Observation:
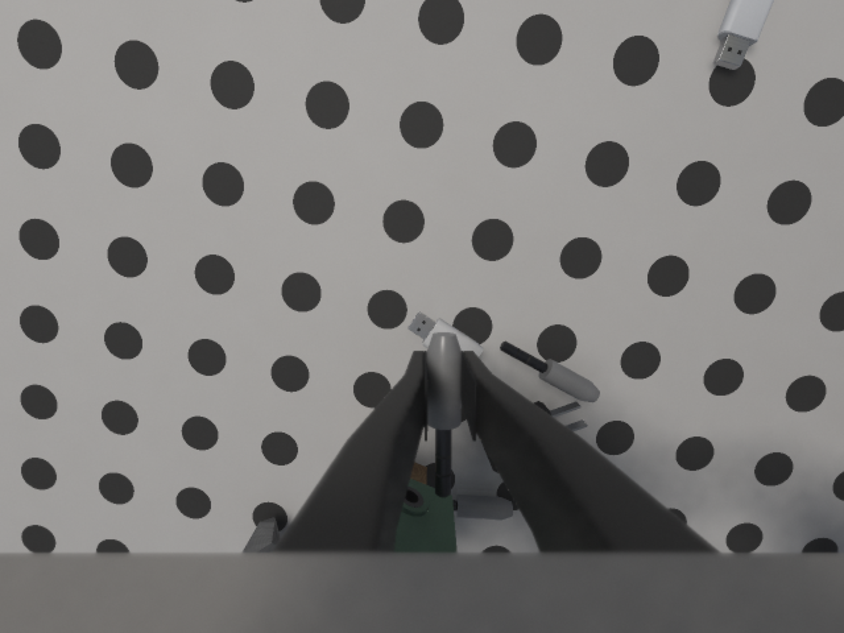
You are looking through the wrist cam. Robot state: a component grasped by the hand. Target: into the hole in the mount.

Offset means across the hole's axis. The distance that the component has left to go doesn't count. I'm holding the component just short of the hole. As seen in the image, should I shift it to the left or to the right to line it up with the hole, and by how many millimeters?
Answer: To the left, 11.0 mm

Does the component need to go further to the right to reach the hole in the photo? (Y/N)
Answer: N

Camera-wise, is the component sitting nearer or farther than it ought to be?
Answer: nearer

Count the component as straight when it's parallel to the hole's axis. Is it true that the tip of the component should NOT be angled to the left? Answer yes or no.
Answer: no

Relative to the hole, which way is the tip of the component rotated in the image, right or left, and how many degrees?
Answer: Right, 24 degrees

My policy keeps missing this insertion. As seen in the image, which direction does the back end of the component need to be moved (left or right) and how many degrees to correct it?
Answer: Right, 24 degrees
